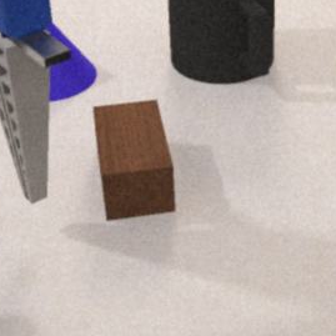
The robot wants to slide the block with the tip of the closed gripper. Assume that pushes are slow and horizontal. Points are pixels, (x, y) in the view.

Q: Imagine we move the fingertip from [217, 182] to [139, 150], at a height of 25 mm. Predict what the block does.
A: It slides, and turns clockwise by about 15° (seen from above).
